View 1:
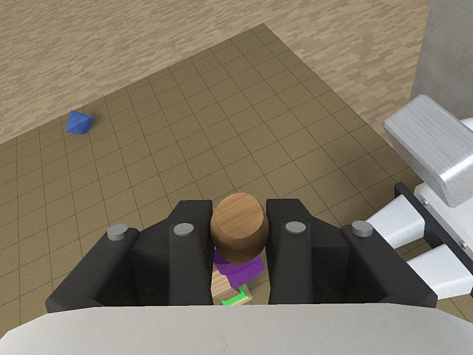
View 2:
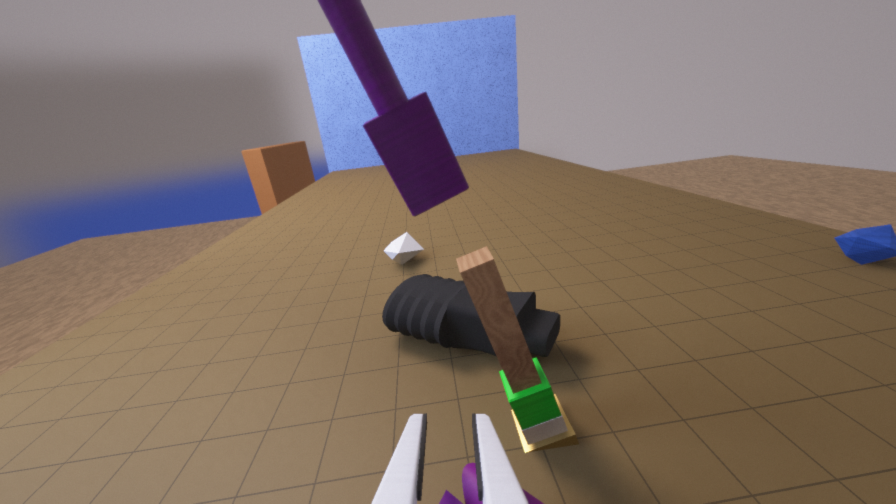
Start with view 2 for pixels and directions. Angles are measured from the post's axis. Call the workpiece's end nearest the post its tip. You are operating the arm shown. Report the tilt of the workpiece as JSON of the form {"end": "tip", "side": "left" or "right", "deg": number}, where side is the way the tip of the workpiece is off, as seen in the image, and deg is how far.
{"end": "tip", "side": "right", "deg": 3}
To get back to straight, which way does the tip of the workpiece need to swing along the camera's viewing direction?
Toward the camera
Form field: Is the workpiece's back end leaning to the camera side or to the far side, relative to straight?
The back end leans 4° to the camera side.
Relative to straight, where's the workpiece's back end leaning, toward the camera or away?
It's leaning toward the camera.
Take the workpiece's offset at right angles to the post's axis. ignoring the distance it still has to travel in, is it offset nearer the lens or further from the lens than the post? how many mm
nearer the lens, 16.7 mm
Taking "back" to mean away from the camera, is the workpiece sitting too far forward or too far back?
too far forward
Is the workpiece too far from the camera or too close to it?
Too close to the camera, by 16.7 mm.
